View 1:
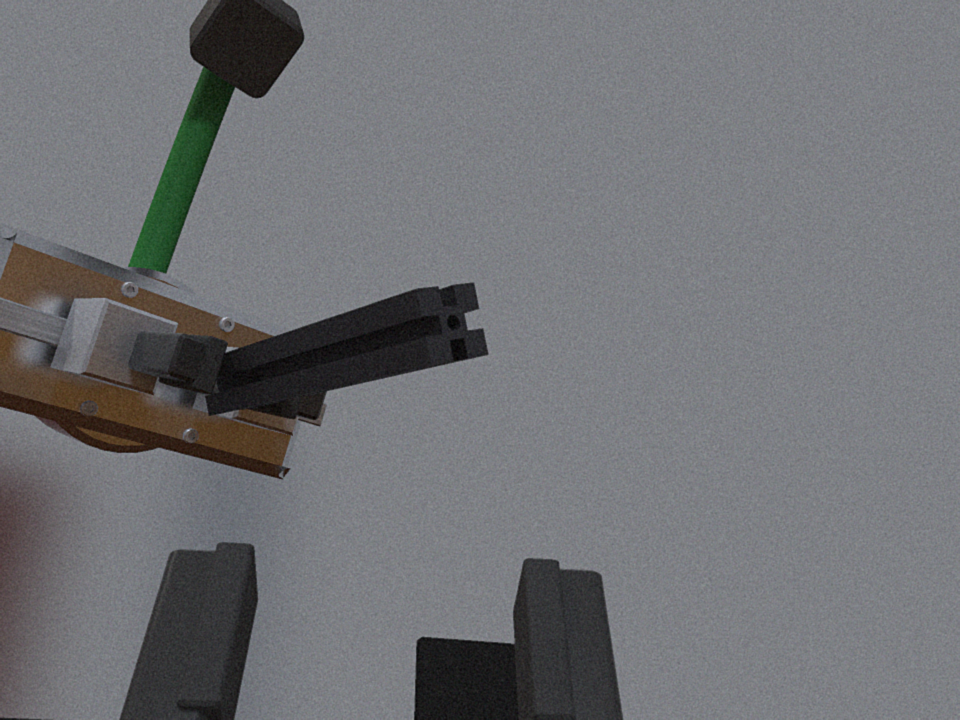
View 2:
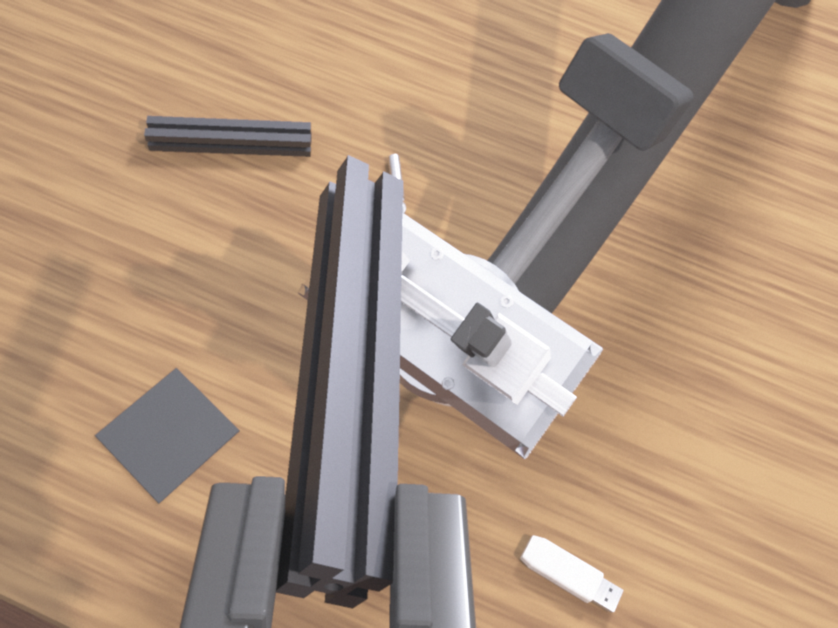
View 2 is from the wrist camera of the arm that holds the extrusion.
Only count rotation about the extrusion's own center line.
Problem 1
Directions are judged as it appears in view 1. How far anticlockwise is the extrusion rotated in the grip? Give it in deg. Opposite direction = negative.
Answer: 25.5

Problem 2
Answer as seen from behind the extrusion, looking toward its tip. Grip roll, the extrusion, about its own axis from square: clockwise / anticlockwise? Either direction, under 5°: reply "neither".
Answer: clockwise

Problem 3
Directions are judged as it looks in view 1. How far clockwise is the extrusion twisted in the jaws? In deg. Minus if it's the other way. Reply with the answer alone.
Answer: -25.5
